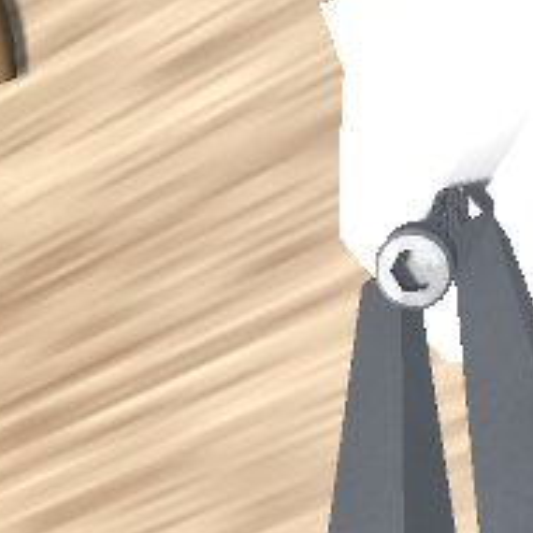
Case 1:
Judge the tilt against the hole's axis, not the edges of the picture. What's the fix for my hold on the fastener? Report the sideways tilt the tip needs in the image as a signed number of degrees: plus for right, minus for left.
8°
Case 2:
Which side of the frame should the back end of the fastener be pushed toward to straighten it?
Left
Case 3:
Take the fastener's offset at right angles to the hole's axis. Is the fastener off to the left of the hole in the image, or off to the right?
It's off to the left.
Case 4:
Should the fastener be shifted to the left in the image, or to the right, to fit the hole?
It should be shifted to the right.
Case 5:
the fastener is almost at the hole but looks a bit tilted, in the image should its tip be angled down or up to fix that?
its tip should be angled up.
